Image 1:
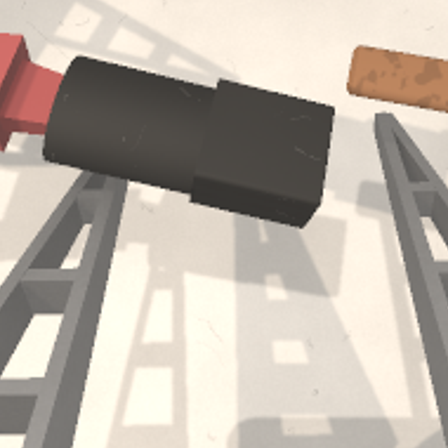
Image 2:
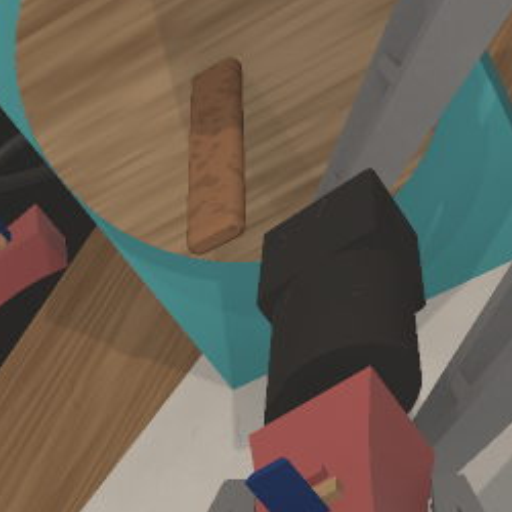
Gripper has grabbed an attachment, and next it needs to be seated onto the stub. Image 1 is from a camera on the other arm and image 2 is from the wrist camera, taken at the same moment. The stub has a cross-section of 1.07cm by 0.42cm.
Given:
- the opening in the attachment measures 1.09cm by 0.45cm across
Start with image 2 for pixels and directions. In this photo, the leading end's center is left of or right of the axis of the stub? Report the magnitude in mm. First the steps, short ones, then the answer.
Leading end at (340, 236), stub at (216, 239)
Gap along the axis ≈ 2.1 mm
Pushed straight on, it lands at (339, 229)
Its miss has a component of 123.8 px right
Scale that way ≈ 6.15 px/mm
Offset = 123.8 / 6.15 = 20.1 mm
So: right, 20.1 mm

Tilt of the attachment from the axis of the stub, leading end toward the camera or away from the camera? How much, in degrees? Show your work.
Leading end at (340, 236)
50 mm back along its center line: (342, 400)
If it were straight, that would be at (365, 451)
The difference has a component of 47.5 px toward the camera
At about 5.58 px/mm, that's 47.5 / 5.58 = 8.5 mm
Its tail end leans asin(8.5 / 50) = 10° that way, so its leading end points away from the camera
So: away, 10 deg

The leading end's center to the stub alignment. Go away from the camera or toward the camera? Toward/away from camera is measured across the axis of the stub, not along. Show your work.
Image 2: leading end at (340, 236), stub at (216, 239)
Image 1: leading end at (319, 168), stub at (349, 68)
Let g be the gap along the axis, d the offset away from image 2's camera, and s the offset to the right in image 2
s ≈ 20.1 mm
In image 2 it looks -0.9 mm out along the axis: 0.56 g + 0.82 d - 0.07 s = -0.9
In image 1 it looks 2.1 mm out along the axis: 1.0 g + 0.01 d = 2.1
Solving: g = 2.1 mm, d = -0.8 mm
So: away

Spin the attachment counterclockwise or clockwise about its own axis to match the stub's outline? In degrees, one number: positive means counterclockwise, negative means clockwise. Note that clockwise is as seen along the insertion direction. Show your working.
Across its leading end, its midline runs from (286, 269) to (396, 202)
Matched to the stub, that would run from (284, 265) to (398, 207)
So it's rolled about 5° counterclockwise
So: -5

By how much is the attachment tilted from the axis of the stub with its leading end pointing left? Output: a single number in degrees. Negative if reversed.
-3

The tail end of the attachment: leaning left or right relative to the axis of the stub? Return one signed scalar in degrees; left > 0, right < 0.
3
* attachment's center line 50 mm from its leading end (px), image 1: (66, 107)
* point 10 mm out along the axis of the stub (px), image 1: (299, 59)
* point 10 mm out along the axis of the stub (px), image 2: (216, 275)
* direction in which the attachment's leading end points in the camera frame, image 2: [-0.01, -0.61, 0.79]
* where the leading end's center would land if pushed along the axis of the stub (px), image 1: (329, 170)

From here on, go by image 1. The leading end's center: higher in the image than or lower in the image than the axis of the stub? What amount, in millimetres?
lower, 20.1 mm
